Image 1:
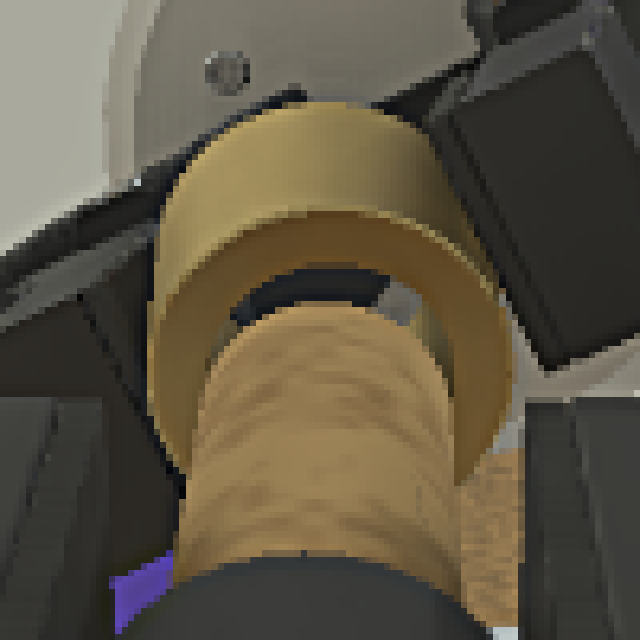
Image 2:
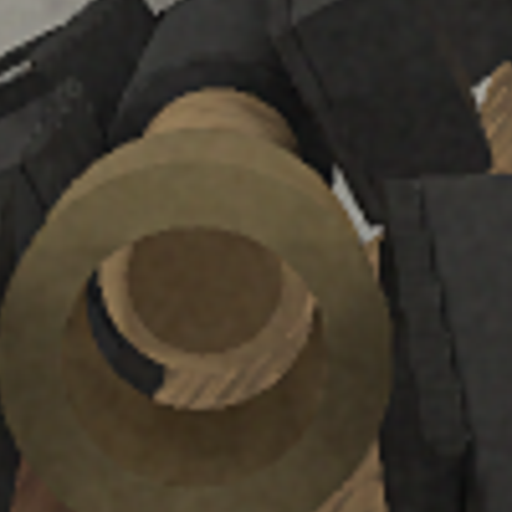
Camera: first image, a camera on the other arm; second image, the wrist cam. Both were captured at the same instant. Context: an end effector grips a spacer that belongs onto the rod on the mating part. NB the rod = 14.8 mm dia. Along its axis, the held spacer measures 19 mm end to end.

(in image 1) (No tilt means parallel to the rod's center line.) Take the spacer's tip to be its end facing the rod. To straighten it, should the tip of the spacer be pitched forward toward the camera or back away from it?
The tip should be pitched forward toward the camera.
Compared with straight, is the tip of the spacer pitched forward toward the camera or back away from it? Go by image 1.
The tip is pitched back away from the camera.
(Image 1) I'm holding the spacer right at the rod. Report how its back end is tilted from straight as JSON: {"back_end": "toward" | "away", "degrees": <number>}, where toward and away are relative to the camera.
{"back_end": "toward", "degrees": 3}
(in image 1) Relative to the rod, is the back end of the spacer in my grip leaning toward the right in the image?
No
